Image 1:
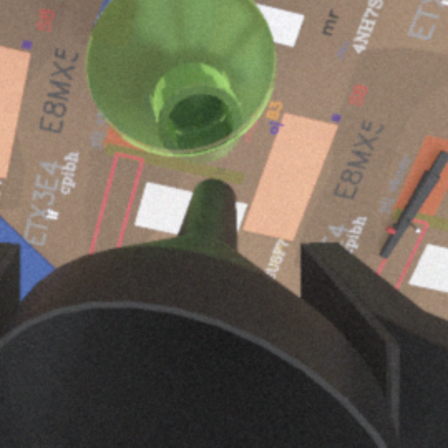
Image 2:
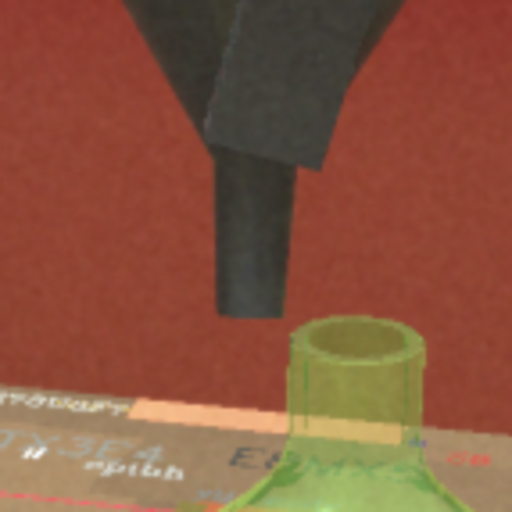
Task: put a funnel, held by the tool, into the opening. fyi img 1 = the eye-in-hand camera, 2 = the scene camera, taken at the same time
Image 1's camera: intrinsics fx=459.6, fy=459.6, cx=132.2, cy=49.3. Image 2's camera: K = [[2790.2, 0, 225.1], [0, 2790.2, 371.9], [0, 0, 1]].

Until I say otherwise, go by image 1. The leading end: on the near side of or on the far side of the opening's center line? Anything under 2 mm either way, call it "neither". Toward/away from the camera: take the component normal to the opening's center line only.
far side

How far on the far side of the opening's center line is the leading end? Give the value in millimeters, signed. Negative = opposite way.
19.2

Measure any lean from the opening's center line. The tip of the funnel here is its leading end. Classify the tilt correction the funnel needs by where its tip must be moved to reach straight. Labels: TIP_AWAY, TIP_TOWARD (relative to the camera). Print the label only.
TIP_TOWARD

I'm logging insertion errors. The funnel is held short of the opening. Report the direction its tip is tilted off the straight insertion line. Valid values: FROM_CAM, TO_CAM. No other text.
FROM_CAM

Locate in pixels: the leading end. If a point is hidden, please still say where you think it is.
x=214, y=198

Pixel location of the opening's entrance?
x=200, y=125

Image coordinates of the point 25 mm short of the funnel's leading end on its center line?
x=204, y=259

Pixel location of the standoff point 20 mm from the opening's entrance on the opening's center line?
x=213, y=161

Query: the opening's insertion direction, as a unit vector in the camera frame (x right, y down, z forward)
[0.00, -0.26, 0.97]

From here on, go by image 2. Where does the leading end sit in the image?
x=249, y=315

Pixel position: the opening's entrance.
x=357, y=338

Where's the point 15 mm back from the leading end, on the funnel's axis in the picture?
x=252, y=229

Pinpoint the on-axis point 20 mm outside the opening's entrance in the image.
x=360, y=230

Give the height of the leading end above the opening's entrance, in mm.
5.5 mm

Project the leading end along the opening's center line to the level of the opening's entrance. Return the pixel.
x=249, y=345

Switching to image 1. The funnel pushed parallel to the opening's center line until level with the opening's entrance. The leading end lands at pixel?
x=210, y=187

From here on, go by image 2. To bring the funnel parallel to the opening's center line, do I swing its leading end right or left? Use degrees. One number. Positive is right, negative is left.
1
